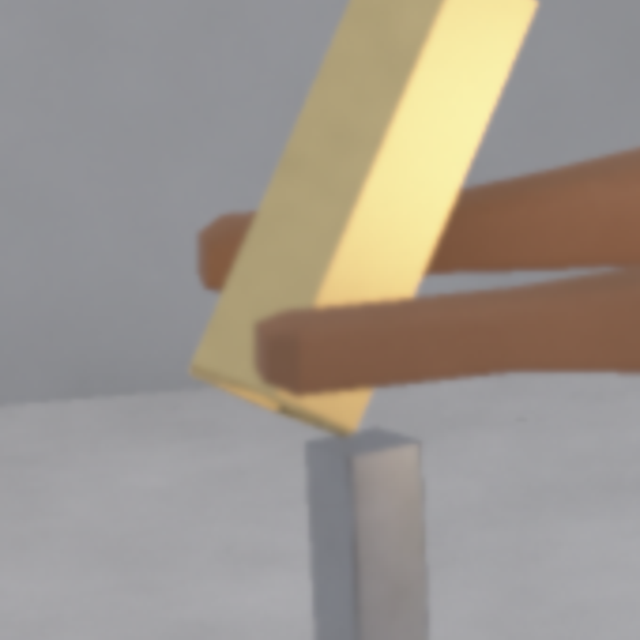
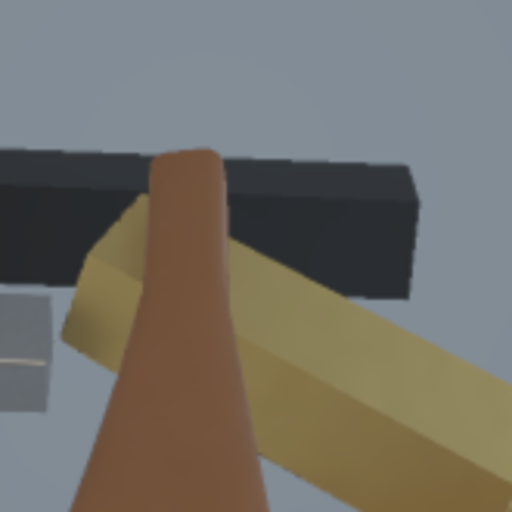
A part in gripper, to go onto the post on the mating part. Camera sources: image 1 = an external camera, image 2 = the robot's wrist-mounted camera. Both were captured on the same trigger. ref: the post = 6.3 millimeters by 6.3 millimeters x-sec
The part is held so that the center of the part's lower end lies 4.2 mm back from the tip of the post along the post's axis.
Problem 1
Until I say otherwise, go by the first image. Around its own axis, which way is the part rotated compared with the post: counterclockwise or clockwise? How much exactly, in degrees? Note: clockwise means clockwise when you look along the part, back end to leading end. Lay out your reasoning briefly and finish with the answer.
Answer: Across its leading end, its midline runs from (194, 370) to (342, 437)
Matched to the post, that would run from (194, 370) to (341, 437)
So it's rolled about 1° clockwise
Answer: Clockwise, 1°
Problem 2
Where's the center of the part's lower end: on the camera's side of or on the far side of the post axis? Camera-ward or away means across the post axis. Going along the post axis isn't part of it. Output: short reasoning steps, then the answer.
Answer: The first image: leading end at (269, 404), post at (362, 442)
The second image: leading end at (111, 275), post at (49, 354)
Let g be the gap along the axis, d the offset away from the first image's camera, and s the offset to the right in the first image
s ≈ -6.5 mm
In the first image it looks 3.1 mm out along the axis: 0.97 g + 0.24 d = 3.1
In the second image it looks -6.1 mm across the axis (down is positive): 0.92 d + 0.4 s = -6.1
Solving: g = 4.1 mm, d = -3.8 mm
Answer: Camera's side
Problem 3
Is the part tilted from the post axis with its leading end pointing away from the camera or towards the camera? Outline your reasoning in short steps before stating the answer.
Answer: If it were straight, the part would be seen about 77° from end-on
It's seen about 94° from end-on
Its back end leans 94 - 77 = 17° away from the camera, so its leading end points towards the camera
Answer: Towards
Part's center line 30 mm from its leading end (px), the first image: (432, 25)
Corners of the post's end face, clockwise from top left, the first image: (302, 442), (376, 426), (423, 442), (348, 457)
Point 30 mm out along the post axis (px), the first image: (343, 35)
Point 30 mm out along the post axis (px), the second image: (460, 369)
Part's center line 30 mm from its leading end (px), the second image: (467, 468)
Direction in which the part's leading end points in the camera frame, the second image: [-0.85, -0.43, 0.31]
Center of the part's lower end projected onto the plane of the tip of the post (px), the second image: (57, 273)
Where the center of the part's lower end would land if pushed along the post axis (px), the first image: (272, 460)
